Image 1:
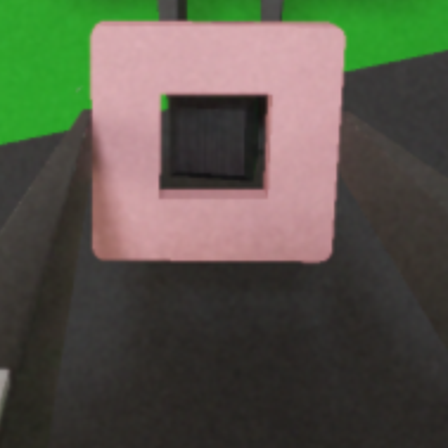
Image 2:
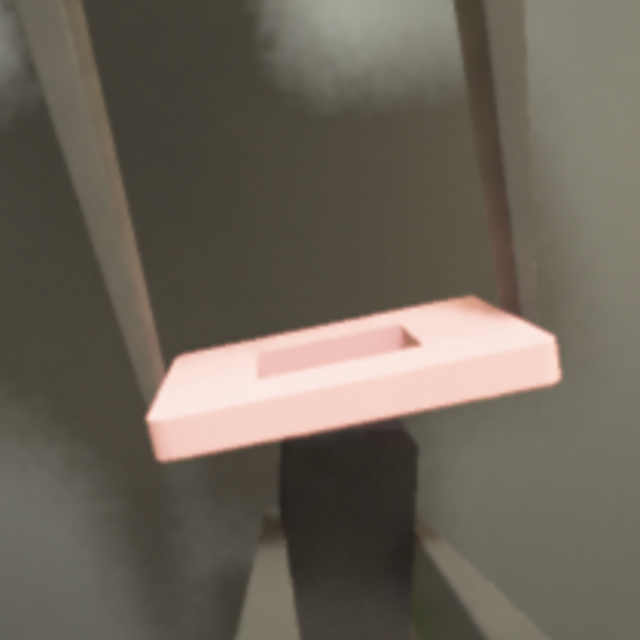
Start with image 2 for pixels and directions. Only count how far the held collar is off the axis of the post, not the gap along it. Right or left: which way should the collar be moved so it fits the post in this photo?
right
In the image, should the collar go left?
No
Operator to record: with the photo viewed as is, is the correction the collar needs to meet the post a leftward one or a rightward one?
Rightward
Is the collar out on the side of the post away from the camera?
No
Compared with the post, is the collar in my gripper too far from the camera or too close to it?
It's too close to the camera.
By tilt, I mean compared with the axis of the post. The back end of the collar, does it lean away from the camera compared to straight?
No
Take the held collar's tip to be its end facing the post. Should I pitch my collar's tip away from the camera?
No.
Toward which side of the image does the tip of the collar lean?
Right
